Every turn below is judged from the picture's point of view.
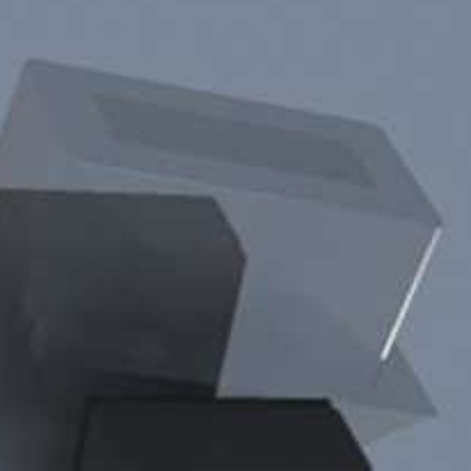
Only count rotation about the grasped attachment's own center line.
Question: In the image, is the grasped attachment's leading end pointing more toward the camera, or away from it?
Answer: toward
